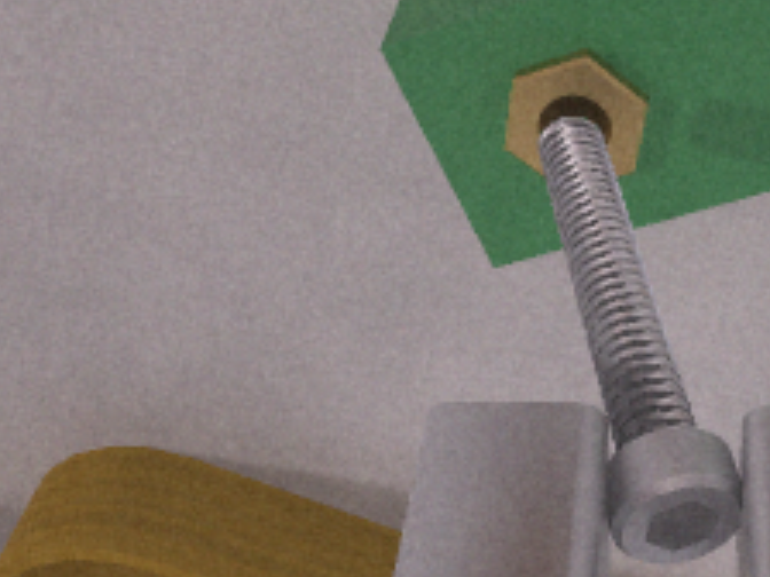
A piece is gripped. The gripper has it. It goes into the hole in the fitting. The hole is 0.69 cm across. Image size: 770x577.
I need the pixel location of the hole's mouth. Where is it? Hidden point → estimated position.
(574, 129)
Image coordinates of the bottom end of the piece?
(570, 143)
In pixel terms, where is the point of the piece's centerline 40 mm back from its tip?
(671, 489)
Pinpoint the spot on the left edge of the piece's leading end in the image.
(537, 142)
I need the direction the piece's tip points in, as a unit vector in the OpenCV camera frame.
[-0.23, -0.73, 0.64]
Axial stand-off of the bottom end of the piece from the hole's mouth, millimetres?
5.6 mm
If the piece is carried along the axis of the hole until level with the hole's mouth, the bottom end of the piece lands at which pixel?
(574, 112)
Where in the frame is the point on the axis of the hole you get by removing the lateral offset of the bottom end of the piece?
(570, 160)
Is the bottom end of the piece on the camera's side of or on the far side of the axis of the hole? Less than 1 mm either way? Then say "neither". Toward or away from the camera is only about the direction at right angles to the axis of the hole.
Camera's side
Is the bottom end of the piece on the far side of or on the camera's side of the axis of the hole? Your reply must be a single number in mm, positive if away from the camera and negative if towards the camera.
-1.7
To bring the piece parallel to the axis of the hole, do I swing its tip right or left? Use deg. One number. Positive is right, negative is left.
14
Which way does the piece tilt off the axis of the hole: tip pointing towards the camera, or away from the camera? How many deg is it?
Towards, 4°
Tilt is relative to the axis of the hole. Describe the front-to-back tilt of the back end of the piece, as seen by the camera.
Leaning away from the camera
